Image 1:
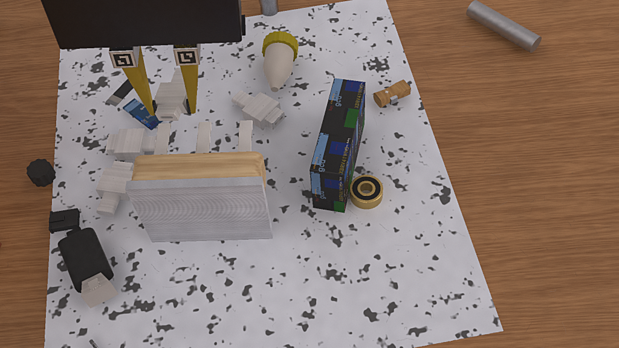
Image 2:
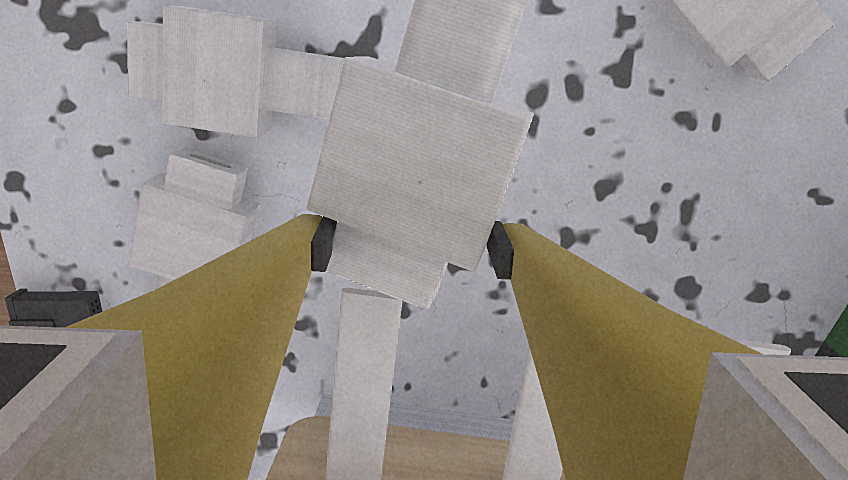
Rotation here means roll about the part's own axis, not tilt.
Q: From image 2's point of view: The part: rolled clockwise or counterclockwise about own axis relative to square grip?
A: clockwise
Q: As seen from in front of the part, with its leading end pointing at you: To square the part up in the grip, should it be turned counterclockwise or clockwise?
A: clockwise
